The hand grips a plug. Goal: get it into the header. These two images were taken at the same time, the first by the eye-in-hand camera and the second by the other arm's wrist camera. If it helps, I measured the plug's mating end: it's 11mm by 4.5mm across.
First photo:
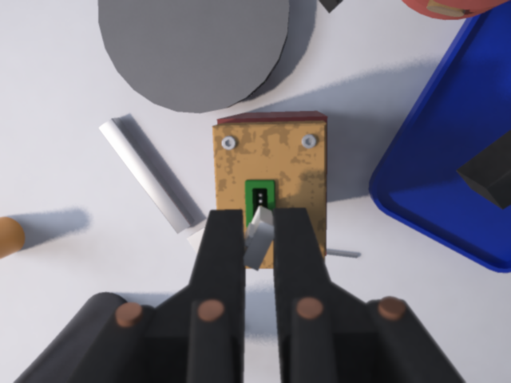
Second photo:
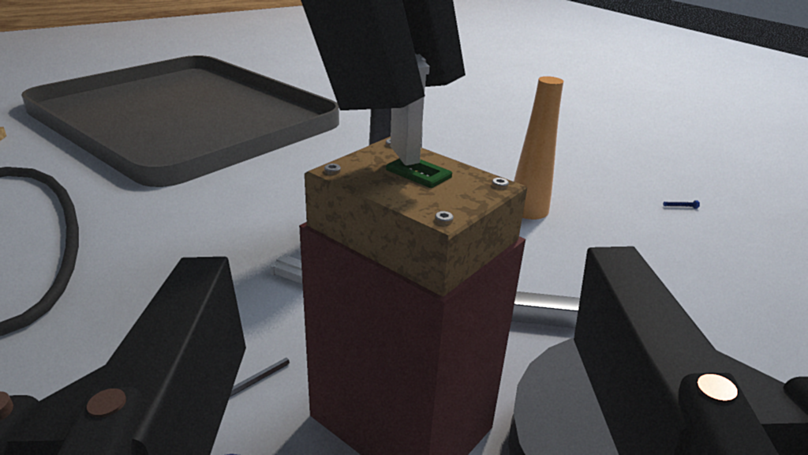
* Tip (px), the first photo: (258, 223)
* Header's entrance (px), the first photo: (260, 205)
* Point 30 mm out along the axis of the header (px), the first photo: (250, 233)
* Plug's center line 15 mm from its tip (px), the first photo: (258, 234)
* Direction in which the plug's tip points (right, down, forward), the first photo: [0.00, -0.13, 0.99]
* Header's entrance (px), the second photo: (419, 167)
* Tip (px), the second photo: (404, 154)
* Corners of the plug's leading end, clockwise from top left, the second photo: (389, 146), (404, 144), (420, 163), (405, 166)
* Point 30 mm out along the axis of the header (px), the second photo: (425, 58)
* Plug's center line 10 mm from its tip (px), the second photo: (406, 123)
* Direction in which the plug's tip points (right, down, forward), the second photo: [-0.04, 0.78, 0.62]
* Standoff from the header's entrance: 1.8 mm
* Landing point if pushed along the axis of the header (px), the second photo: (404, 160)
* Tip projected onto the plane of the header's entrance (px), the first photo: (259, 221)

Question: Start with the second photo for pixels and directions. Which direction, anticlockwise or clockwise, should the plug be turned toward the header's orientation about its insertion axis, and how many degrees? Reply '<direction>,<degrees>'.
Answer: anticlockwise,26.1

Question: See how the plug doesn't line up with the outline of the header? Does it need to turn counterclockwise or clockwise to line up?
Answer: counterclockwise

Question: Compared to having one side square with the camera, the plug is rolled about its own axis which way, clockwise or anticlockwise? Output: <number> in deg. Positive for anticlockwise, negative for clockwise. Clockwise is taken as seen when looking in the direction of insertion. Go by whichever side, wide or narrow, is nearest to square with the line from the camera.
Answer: +25.4

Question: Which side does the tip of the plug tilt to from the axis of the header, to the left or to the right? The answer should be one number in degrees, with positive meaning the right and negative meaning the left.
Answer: -0.2

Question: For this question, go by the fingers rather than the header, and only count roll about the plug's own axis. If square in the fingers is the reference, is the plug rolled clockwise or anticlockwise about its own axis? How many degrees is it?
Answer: 26.1° clockwise

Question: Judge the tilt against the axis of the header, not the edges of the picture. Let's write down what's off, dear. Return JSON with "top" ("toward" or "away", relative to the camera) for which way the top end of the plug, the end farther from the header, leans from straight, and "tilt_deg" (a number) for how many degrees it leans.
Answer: {"top": "toward", "tilt_deg": 7.3}

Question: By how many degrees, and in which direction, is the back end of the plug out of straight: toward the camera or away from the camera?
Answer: 7.3°, toward the camera

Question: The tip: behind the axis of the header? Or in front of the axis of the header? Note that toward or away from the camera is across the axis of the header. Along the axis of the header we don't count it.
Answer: Behind

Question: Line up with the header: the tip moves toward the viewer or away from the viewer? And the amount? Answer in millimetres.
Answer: 3.9 mm toward
